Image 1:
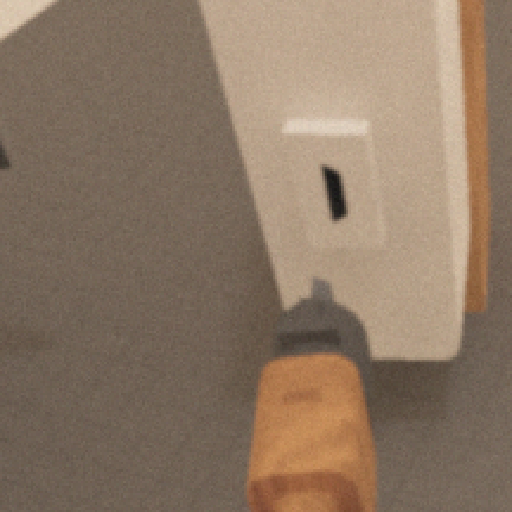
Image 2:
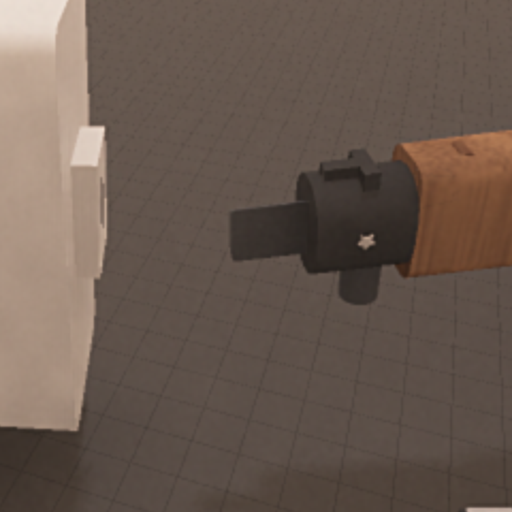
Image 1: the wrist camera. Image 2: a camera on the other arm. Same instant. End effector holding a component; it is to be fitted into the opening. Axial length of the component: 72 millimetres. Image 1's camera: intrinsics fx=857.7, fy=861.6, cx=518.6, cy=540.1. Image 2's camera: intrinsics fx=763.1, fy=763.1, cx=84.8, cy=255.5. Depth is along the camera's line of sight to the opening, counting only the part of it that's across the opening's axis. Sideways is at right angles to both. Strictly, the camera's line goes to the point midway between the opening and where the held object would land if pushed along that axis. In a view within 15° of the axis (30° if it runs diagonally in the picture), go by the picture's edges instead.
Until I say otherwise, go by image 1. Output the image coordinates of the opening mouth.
[335, 194]
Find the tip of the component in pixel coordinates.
[327, 303]
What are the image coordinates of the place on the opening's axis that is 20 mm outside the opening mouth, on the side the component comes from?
[318, 265]
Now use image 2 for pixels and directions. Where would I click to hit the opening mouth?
[102, 203]
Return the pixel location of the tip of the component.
[230, 232]
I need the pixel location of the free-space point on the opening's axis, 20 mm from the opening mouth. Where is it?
[219, 206]
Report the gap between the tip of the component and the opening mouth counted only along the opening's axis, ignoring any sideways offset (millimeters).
22.4 mm
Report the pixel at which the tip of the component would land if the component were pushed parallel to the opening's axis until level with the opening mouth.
[103, 228]
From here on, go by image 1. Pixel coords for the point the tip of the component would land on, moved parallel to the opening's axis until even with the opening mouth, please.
[345, 223]
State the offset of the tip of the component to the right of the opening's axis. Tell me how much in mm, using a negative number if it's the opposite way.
+2.8
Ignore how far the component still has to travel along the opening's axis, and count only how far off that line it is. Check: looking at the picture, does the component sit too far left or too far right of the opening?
Too far right
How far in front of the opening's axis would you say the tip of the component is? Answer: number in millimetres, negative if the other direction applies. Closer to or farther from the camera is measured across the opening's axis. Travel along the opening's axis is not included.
-5.1
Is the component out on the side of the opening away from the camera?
Yes
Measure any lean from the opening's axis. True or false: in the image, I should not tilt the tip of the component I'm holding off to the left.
True
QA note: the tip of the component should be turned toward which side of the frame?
Right
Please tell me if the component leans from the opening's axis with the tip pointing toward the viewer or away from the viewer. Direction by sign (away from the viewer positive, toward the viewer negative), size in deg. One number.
+8
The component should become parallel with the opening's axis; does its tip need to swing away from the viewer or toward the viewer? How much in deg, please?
toward, 8°
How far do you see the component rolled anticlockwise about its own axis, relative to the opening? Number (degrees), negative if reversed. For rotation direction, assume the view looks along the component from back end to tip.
+1
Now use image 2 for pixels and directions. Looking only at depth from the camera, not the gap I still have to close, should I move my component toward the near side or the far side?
Toward the near side.
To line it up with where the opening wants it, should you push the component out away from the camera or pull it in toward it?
Pull in
